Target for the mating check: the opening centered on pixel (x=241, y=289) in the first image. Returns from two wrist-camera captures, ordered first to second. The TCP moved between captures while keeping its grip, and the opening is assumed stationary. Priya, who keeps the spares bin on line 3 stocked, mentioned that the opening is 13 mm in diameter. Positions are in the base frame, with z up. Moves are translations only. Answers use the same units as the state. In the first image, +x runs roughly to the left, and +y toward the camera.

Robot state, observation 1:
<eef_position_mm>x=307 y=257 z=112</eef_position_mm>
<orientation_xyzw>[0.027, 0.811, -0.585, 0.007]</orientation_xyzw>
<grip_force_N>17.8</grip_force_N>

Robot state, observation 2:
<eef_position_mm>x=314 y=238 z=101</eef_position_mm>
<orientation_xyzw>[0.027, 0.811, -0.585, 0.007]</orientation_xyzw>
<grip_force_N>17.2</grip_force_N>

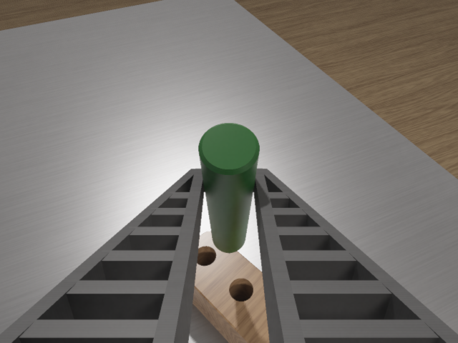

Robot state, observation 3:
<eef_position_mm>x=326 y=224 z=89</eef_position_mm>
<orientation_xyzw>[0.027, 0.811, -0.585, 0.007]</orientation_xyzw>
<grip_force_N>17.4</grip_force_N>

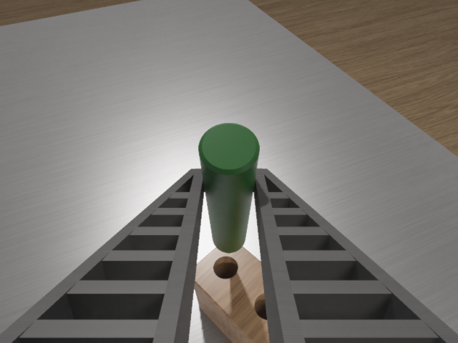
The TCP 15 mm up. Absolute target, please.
x=326 y=224 z=104

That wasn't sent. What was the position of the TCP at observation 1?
x=307 y=257 z=112
